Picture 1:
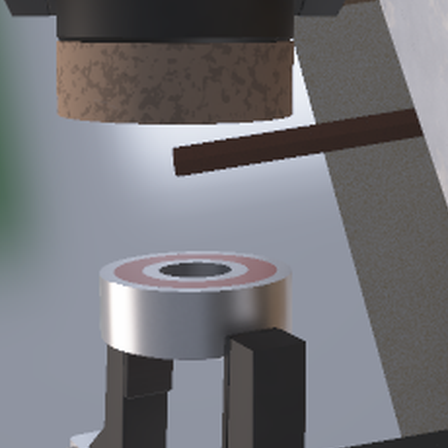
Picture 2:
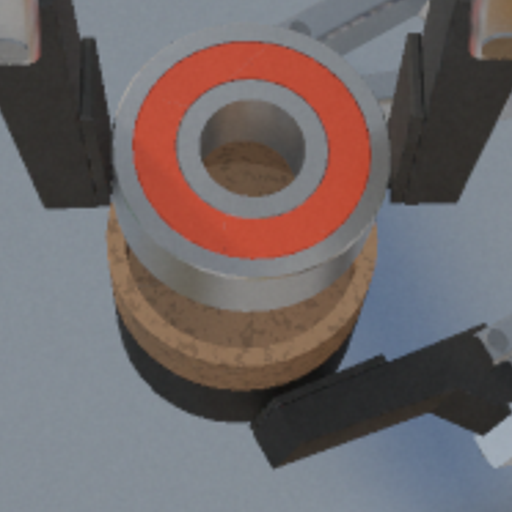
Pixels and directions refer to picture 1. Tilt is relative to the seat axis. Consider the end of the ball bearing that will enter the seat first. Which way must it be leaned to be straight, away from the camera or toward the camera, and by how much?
Toward the camera, 2°
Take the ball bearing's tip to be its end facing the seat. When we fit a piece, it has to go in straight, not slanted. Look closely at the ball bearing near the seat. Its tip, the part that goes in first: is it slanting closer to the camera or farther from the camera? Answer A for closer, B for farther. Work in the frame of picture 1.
B
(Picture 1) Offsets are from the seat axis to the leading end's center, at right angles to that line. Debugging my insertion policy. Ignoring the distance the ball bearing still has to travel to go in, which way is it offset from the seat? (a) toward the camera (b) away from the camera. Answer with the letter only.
b
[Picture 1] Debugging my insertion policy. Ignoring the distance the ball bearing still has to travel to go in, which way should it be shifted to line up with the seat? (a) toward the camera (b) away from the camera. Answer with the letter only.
a
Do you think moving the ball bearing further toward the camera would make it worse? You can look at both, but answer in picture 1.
No
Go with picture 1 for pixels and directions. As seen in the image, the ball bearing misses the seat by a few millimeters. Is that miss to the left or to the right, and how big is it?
To the right, 4 mm
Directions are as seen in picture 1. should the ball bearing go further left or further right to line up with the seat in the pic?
further left
